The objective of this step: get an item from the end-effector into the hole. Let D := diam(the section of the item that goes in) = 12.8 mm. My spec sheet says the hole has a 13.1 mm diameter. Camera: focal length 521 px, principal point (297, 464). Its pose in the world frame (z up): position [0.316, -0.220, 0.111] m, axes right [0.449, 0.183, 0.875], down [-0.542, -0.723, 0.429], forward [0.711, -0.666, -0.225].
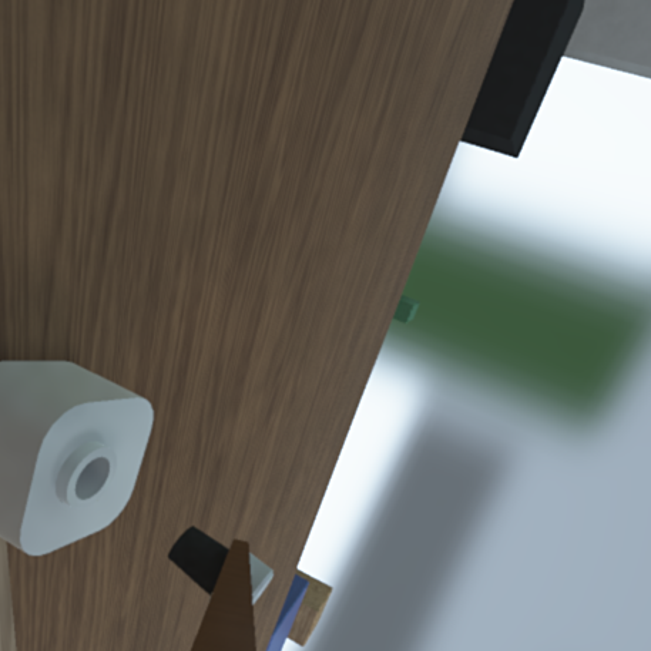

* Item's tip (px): (181, 541)
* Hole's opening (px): (93, 478)
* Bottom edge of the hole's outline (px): (79, 499)
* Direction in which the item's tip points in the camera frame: [-0.80, -0.58, 0.14]
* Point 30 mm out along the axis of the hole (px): (183, 528)
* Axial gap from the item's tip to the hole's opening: 28.2 mm
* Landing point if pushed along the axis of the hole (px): (100, 496)
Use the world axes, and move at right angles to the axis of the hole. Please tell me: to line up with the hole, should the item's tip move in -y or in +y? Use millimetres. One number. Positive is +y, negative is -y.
9.2
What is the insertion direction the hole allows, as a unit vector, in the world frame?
[0.00, 0.00, -1.00]
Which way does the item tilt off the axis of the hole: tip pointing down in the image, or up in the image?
Up
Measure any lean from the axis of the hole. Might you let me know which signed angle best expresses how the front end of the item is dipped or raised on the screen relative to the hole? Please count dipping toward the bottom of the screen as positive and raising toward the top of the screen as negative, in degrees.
-8.1°
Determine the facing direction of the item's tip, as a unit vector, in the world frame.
[0.05, 0.18, -0.98]
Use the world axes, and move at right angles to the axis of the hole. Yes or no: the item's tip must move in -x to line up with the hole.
Yes
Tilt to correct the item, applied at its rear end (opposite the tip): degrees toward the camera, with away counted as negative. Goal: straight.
7.1°
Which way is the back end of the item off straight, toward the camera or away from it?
Away from the camera, by 7.1°.
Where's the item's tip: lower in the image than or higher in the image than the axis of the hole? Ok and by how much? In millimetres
Lower, 3.4 mm
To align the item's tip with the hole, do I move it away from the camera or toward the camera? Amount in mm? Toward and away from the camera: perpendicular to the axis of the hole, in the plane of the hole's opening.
Toward, 8.7 mm
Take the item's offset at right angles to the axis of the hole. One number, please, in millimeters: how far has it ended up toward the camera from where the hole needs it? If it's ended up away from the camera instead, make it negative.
-8.7 mm
